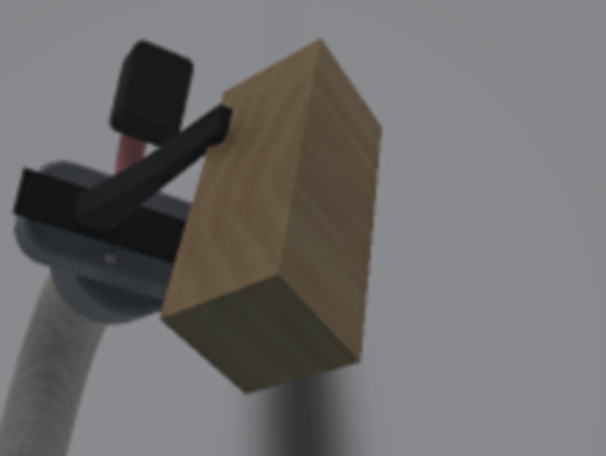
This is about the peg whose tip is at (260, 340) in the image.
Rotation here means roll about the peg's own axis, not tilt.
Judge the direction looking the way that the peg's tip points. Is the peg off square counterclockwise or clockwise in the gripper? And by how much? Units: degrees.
Counterclockwise, 25.1°
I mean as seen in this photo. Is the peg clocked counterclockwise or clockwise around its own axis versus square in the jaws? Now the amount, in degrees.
Clockwise, 25.1°
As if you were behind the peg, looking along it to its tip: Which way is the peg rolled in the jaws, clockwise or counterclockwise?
Counterclockwise
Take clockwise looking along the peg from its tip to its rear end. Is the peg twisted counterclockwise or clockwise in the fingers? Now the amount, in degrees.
Clockwise, 25.1°
